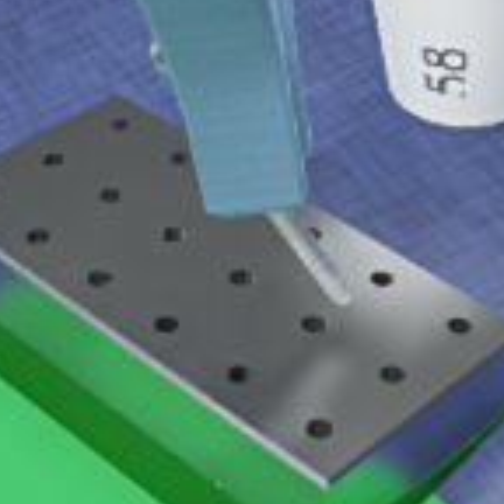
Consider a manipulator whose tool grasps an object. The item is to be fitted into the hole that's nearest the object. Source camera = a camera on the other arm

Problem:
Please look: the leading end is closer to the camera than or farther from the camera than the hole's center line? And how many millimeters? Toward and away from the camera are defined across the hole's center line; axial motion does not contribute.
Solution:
0.4 mm farther
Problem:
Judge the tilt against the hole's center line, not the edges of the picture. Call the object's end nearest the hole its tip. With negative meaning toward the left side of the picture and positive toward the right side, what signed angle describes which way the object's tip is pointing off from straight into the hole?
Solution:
+28°
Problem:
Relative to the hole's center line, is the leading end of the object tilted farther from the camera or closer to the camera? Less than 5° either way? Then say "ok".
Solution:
Farther
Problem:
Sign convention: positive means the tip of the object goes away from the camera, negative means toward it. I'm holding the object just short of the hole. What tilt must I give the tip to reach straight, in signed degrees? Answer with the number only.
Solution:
-13
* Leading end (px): (344, 297)
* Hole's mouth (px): (313, 324)
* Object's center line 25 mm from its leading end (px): (276, 205)
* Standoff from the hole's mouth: 5.9 mm
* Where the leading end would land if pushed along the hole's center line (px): (342, 324)
